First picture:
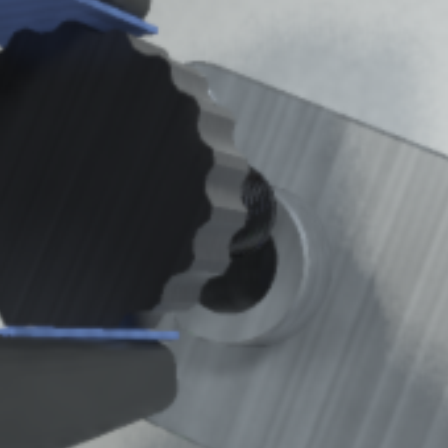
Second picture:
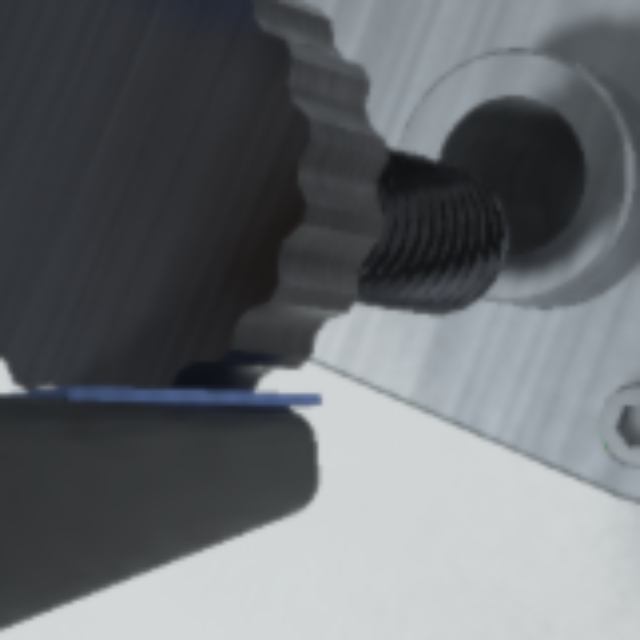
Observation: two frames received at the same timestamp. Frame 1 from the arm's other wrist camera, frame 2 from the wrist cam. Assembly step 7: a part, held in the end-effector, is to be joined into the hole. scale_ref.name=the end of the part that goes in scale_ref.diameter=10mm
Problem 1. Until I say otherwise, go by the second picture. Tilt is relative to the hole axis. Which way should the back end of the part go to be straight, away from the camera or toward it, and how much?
Toward the camera, 5 degrees.
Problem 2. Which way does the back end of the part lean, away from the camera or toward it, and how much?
Away from the camera, 5 degrees.
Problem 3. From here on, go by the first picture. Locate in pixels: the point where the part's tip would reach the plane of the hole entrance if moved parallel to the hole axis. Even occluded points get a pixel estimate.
[252, 214]
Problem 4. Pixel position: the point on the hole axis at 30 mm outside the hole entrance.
[85, 242]
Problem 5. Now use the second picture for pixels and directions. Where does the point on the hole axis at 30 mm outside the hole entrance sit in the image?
[315, 121]
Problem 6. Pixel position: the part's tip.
[443, 240]
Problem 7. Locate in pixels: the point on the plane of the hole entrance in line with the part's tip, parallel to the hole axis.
[475, 246]
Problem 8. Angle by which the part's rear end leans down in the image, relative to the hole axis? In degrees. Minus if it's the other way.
0
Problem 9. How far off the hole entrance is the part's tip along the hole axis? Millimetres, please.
5.5 mm
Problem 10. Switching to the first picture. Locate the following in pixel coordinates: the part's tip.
[230, 210]
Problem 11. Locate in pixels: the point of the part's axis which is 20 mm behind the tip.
[153, 196]
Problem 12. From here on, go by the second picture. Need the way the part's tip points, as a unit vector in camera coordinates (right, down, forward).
[0.35, 0.04, 0.94]
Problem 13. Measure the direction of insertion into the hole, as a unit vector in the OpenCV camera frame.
[0.28, 0.02, 0.96]
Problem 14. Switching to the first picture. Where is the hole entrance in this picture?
[228, 261]
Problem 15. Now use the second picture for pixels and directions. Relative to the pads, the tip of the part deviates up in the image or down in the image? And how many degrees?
2° down
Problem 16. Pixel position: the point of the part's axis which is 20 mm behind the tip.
[285, 207]
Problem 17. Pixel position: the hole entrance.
[510, 175]
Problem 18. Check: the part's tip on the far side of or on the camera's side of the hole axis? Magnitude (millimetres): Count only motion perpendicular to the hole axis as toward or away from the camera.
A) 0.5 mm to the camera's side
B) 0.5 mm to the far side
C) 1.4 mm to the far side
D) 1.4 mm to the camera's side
C
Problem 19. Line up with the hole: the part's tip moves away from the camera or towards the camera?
Towards
